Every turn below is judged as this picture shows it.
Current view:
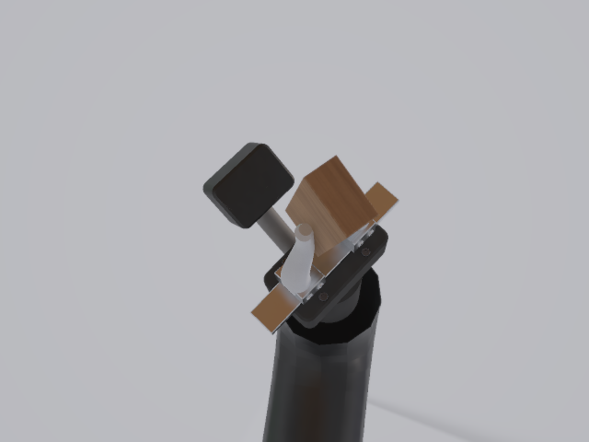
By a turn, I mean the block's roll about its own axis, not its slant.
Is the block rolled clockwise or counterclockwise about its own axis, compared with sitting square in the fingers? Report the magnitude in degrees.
clockwise, 10.3 deg
